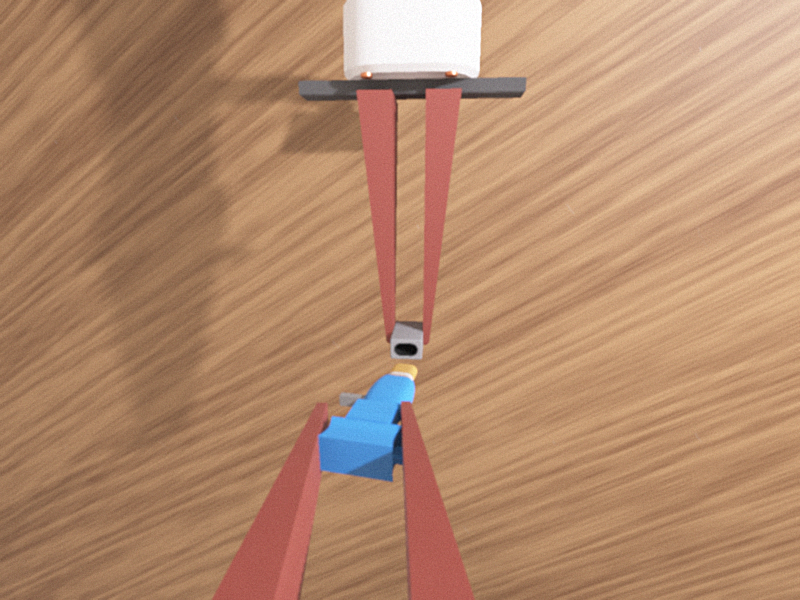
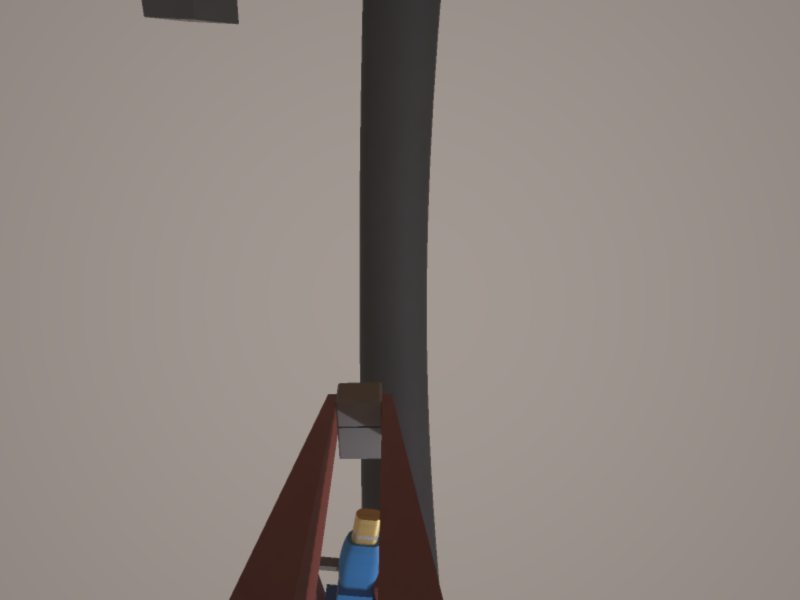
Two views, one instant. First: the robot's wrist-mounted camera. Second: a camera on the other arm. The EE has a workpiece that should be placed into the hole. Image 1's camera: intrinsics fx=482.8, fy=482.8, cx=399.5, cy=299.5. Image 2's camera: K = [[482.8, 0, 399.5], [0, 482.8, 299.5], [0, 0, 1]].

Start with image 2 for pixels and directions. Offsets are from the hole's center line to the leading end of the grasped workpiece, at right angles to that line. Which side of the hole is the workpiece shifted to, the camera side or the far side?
The camera side, 3.8 mm.
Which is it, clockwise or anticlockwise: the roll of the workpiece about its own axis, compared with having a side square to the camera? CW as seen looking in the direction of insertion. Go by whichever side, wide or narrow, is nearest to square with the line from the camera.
Clockwise
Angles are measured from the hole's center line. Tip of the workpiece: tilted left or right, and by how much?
Right by 9°
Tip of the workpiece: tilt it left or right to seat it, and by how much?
Left by 9°
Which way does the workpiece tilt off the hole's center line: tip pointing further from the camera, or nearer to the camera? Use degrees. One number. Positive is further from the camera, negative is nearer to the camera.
1
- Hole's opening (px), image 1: [405, 349]
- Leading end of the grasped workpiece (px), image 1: [405, 369]
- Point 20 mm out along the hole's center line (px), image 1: [401, 369]
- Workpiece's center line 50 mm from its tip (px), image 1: [364, 441]
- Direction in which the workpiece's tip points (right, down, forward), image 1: [0.25, -0.28, 0.93]
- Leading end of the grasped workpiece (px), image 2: [369, 514]
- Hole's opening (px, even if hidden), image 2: [361, 448]
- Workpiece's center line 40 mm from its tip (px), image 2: [355, 587]
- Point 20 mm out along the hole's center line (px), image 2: [363, 491]
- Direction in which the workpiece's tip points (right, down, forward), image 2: [0.16, -0.89, -0.43]
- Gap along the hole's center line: 27.1 mm
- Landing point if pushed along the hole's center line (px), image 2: [367, 457]
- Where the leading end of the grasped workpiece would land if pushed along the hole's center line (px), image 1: [410, 342]
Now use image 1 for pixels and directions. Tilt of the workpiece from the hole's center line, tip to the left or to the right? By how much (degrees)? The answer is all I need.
Right, 9 degrees
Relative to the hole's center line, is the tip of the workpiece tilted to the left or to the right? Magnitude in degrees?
Right, 9 degrees
